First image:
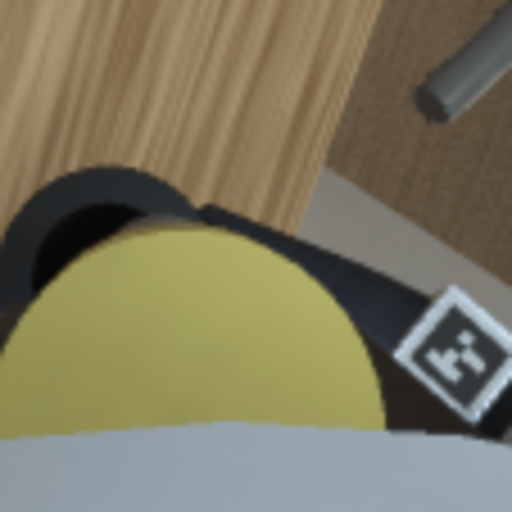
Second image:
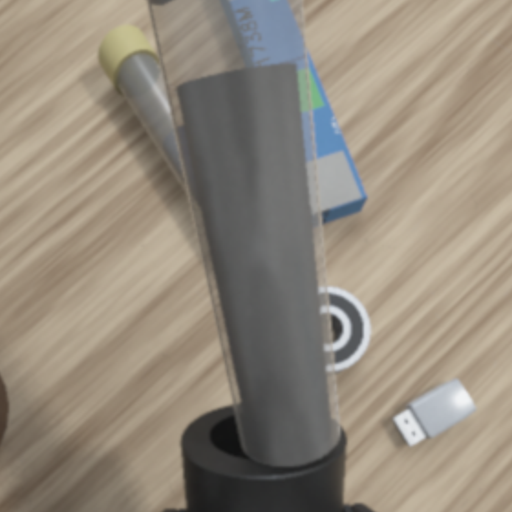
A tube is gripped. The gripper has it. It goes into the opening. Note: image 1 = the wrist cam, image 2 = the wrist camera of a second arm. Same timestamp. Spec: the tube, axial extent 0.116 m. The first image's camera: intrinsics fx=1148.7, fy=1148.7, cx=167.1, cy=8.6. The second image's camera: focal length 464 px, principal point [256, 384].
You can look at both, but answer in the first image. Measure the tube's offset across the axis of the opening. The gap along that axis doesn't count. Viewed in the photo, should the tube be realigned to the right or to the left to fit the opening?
Left
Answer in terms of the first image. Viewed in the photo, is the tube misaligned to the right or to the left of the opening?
Right
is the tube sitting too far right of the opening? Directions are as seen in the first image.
yes
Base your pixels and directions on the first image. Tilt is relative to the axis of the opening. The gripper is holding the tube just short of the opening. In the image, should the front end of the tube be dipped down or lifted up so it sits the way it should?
down
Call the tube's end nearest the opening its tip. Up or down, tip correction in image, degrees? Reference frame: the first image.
Down 11°
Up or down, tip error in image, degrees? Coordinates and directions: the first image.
Up 11°
